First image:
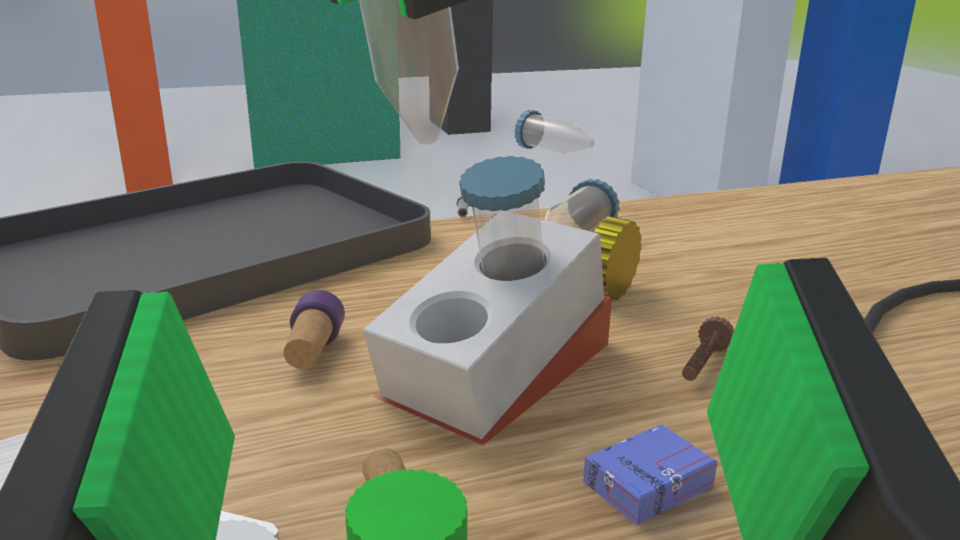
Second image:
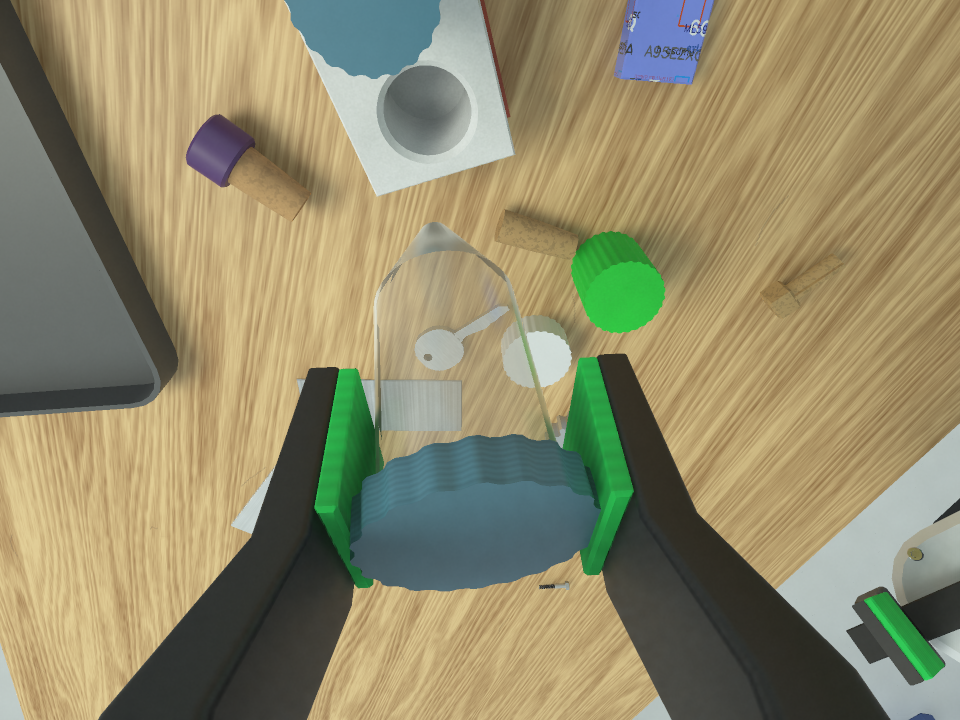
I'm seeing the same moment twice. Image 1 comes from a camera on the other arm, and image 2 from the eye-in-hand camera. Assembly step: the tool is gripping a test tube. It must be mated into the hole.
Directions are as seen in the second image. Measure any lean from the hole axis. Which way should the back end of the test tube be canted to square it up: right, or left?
It should be canted left.
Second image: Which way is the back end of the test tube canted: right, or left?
It's canted right.
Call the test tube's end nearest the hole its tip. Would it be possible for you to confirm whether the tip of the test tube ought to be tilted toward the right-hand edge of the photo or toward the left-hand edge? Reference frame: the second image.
It ought to be tilted toward the right-hand edge.
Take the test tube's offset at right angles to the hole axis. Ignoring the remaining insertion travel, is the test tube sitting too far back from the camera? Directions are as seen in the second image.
No.
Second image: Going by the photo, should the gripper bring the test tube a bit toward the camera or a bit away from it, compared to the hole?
A bit away from the camera, 4.0 mm.
